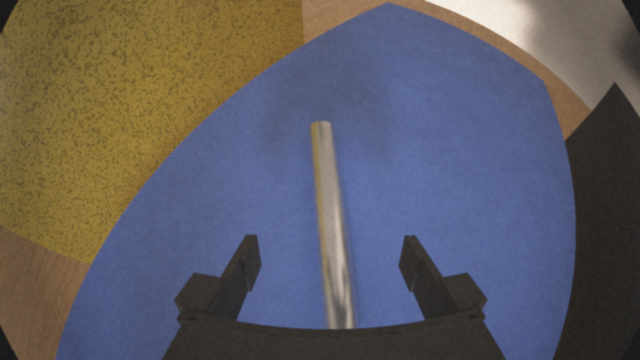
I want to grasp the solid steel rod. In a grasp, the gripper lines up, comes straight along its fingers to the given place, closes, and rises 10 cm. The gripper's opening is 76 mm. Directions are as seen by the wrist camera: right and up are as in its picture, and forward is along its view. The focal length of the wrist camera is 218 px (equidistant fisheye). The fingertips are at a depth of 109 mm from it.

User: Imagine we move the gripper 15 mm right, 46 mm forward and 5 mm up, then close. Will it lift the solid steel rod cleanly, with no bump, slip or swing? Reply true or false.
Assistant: true

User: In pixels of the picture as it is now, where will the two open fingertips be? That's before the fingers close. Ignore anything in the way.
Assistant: (296, 225) and (398, 224)
